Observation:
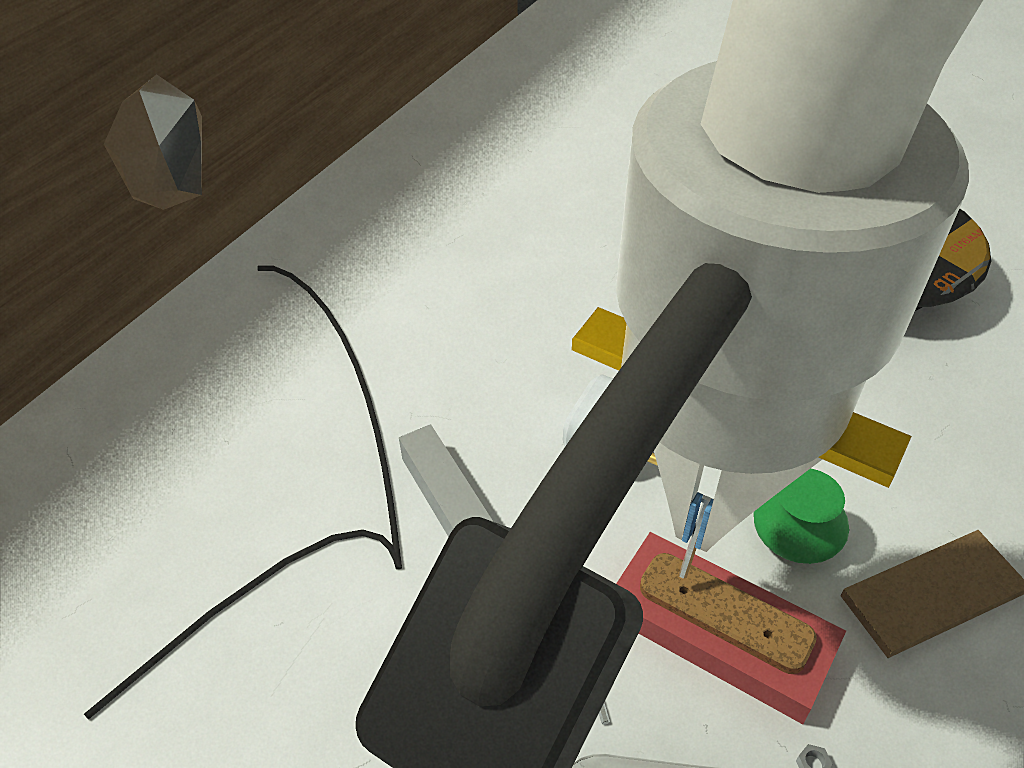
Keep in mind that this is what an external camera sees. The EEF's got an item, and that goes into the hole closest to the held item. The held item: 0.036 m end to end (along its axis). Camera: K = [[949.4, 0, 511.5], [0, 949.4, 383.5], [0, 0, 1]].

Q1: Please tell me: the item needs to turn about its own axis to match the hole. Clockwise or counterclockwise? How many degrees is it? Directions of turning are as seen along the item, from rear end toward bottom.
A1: Hard to tell from this view: probably between 22° clockwise and 10° counterclockwise. I'd look again from closer, or from another side.
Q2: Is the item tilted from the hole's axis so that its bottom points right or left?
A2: left
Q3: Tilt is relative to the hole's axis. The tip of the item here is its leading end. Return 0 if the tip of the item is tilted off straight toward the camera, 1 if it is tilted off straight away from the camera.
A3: 0
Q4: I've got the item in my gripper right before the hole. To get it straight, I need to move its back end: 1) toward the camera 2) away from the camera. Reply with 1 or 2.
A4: 1
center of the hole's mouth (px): (684, 589)
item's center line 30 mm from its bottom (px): (704, 510)
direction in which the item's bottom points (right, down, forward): [-0.17, 0.86, 0.48]
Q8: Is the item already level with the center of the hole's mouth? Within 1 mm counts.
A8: no
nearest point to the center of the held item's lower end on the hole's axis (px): (686, 578)
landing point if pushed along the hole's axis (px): (680, 587)
